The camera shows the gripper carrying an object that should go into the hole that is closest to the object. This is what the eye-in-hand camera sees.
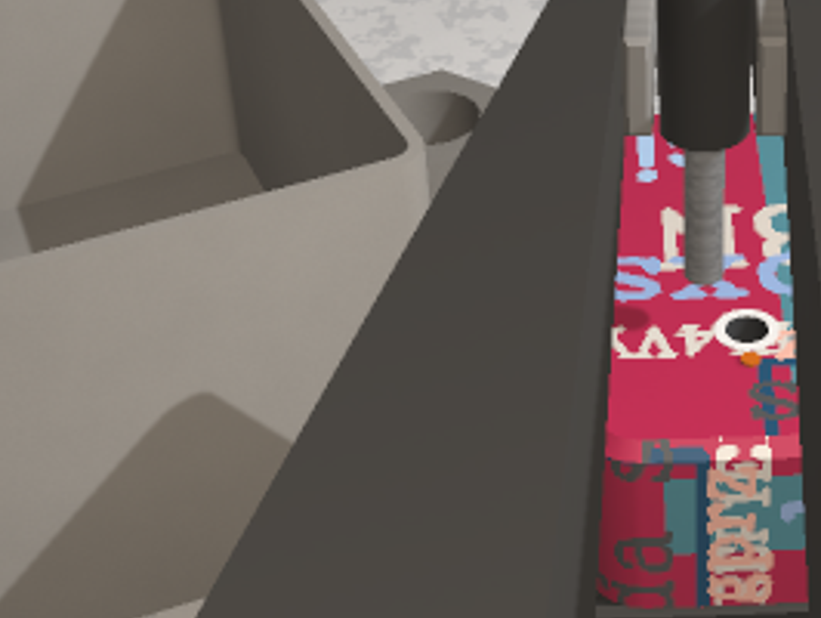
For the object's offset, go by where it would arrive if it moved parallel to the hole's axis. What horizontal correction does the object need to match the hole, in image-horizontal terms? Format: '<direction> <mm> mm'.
right 4.5 mm

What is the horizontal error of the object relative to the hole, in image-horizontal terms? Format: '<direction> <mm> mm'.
left 4.5 mm
